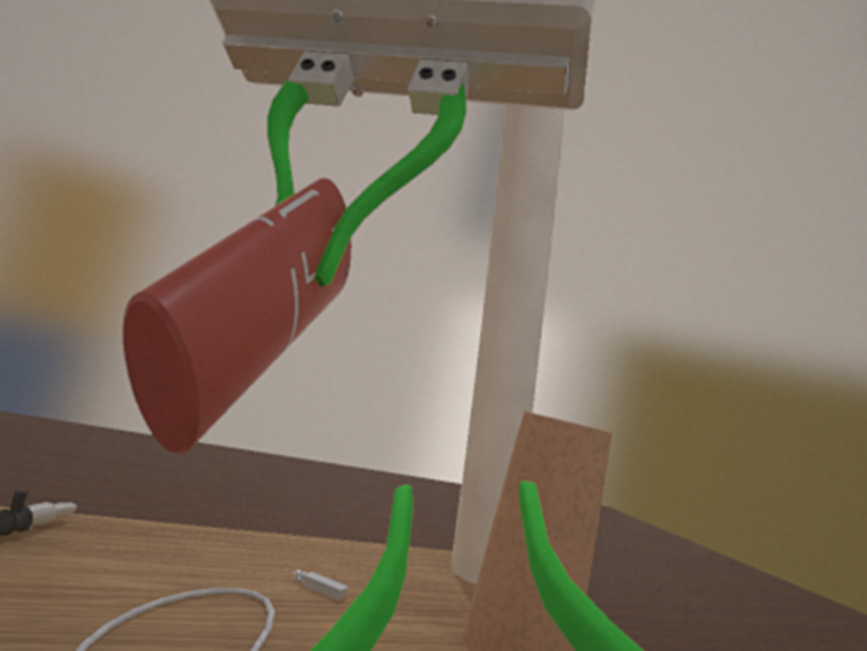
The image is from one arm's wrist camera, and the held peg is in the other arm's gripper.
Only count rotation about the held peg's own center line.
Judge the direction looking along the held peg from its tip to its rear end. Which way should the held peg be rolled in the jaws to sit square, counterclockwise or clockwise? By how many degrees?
Counterclockwise, 4°
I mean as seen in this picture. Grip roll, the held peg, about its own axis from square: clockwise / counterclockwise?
Clockwise
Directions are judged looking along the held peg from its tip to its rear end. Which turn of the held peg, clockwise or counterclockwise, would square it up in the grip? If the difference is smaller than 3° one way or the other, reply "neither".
Counterclockwise
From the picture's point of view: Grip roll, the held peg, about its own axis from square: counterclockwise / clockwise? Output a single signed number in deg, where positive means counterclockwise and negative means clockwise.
-4
